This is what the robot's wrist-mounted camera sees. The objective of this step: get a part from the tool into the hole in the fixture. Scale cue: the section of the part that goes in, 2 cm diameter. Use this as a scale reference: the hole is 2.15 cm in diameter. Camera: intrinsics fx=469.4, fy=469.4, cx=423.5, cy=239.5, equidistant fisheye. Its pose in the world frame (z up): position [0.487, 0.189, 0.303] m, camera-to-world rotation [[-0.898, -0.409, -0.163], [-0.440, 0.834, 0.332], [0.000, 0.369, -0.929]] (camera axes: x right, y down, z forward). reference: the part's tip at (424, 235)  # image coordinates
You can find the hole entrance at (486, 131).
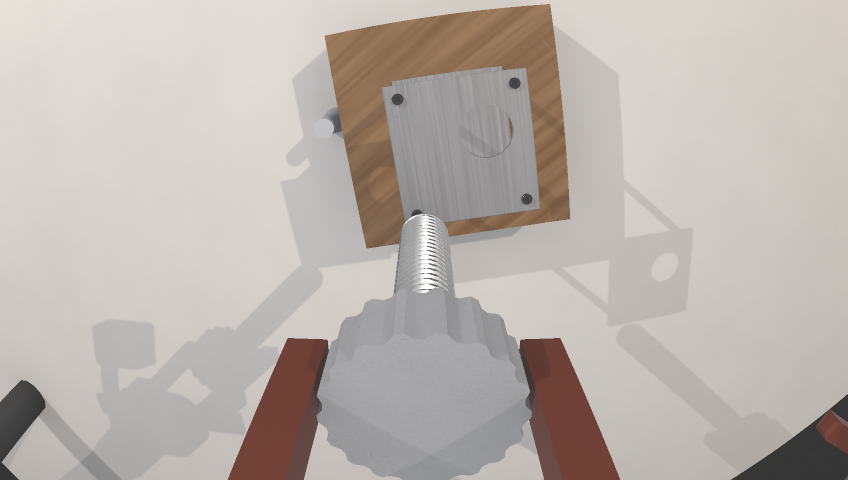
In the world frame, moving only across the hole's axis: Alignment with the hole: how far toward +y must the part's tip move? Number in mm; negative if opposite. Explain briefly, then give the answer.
Move to the right ≈ 34.2 mm, along [-0.76, -0.65, 0.00]
Move away from the viewer ≈ -34.3 mm, along [-0.65, 0.76, 0.00]
y: 34.2 × -0.65 + -34.3 × 0.76 = -48.3 mm
Answer: -48.3
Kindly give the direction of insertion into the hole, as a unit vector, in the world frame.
[0.00, 0.00, -1.00]
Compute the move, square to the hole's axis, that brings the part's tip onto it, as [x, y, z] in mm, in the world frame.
[-3.6, -48.3, 0.0]
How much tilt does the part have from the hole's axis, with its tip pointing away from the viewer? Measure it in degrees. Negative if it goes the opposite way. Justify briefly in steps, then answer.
Tip at (424, 235)
50 mm back along its center line: (424, 298)
If it were straight, that would be at (424, 293)
The difference has a component of 5.7 px away from the viewer
At about 2.85 px/mm, that's 5.7 / 2.85 = 2.0 mm
Its rear end leans asin(2.0 / 50) = 2° that way, so its tip points toward the viewer
Answer: -2
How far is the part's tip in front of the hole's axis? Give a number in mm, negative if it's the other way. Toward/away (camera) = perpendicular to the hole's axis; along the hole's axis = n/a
-34.3
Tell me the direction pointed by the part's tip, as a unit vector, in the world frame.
[0.02, -0.04, -1.00]
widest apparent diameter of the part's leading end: 44 px
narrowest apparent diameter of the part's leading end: 40 px
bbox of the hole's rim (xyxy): [459, 104, 513, 157]
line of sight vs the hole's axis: 11 degrees
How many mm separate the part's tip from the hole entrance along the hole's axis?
Hard to tell from nearly end-on: roughly 0 to 12 mm. A look from the side would help.
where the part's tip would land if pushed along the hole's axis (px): (424, 230)
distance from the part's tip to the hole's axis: 48.4 mm
